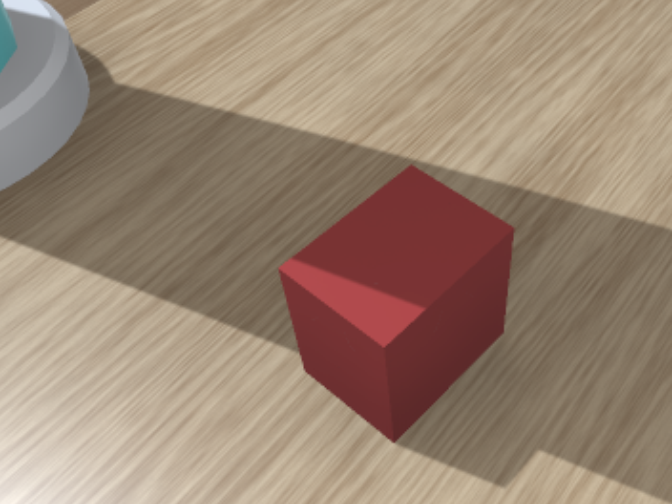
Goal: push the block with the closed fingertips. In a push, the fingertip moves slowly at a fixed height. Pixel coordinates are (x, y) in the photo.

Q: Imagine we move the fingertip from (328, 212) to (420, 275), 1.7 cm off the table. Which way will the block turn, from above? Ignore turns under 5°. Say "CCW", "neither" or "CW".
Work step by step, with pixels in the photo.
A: In the photo, it goes mostly right.
The center of mass is at (402, 303). Projected to the push's height, it's at (403, 309).
The push's line passes above the center of mass.
Pushing right, above the center of mass, turns it clockwise.
Answer: CW
